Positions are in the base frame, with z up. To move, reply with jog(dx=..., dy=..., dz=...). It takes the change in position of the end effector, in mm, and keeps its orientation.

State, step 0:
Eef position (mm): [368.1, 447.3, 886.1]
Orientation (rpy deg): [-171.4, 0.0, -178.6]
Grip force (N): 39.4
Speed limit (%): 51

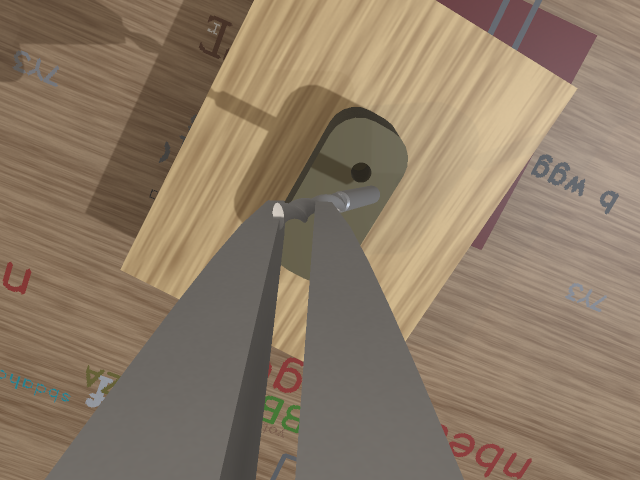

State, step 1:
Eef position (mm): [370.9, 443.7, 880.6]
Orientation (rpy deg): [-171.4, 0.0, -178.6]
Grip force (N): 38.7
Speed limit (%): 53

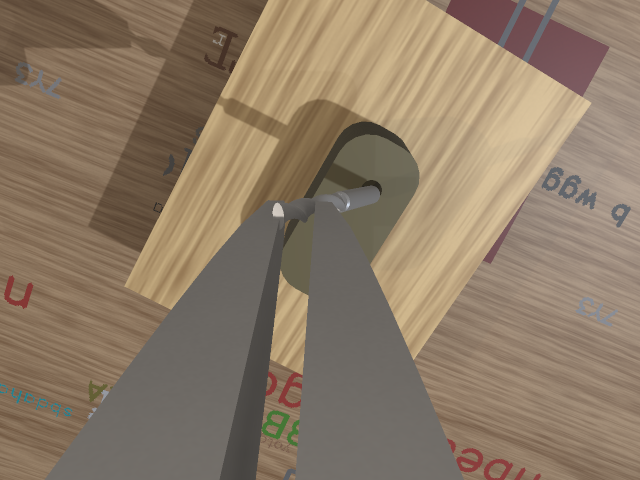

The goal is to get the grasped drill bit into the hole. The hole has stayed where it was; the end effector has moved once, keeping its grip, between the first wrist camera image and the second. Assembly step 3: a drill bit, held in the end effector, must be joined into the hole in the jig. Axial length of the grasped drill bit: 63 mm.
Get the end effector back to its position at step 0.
jog(dx=-2.8, dy=3.6, dz=5.5)
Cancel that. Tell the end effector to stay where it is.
jog(dx=0.0, dy=0.0, dz=0.0)
